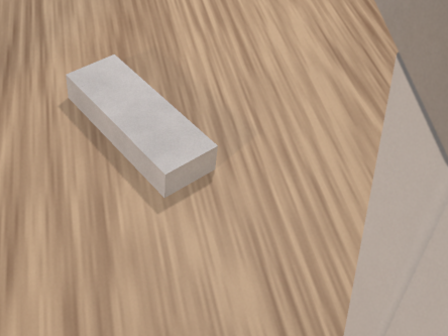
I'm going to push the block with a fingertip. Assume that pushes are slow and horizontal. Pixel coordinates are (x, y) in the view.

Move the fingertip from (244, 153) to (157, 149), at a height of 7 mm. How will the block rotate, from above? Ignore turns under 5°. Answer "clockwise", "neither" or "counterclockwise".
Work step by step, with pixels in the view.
In the view, it goes mostly left.
The center of mass is at (137, 119).
The push's line passes below the center of mass.
Pushing left, below the center of mass, turns it clockwise.
Answer: clockwise
